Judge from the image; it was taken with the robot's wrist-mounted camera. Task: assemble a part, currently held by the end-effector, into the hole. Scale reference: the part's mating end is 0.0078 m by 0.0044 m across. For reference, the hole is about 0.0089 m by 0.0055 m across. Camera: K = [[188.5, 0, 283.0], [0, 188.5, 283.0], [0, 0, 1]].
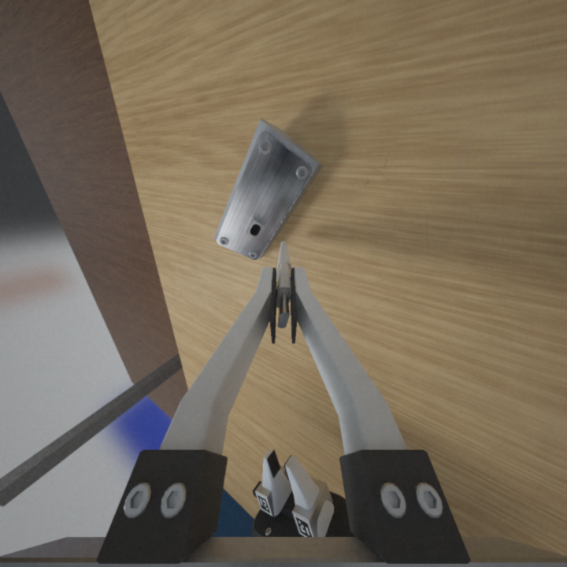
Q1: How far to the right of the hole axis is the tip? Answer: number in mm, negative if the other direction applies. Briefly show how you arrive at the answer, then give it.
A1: Tip at [283, 245], hole at [255, 230]
Gap along the axis ≈ 1.5 mm
Pushed straight in, it lands at [283, 244]
Its miss has a component of 29.3 px to the right
Scale that way ≈ 1.35 px/mm
Offset = 29.3 / 1.35 = 21.7 mm
Answer: 21.7
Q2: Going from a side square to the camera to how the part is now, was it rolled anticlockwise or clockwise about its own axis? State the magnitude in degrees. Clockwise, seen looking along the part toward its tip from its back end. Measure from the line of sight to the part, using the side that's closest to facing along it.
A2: Clockwise, 9 degrees
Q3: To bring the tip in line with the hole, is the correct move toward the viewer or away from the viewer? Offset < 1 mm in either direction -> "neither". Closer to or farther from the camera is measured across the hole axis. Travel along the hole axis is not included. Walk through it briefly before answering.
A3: Tip at [283, 245], hole at [255, 230]
Gap along the axis ≈ 1.5 mm
Pushed straight in, it lands at [283, 244]
Its miss has a component of 10.4 px away from the viewer
Scale that way ≈ 1.18 px/mm
Offset = 10.4 / 1.18 = 8.8 mm
Answer: Toward
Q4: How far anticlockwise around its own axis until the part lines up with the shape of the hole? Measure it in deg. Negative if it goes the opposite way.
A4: -22
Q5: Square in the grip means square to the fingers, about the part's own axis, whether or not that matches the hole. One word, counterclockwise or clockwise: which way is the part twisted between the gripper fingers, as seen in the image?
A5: clockwise
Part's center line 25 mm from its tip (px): [283, 266]
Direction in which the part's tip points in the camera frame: [0.00, -0.70, 0.71]
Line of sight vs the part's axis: 33 degrees
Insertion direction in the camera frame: [0.00, -0.70, 0.71]
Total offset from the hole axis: 23.5 mm
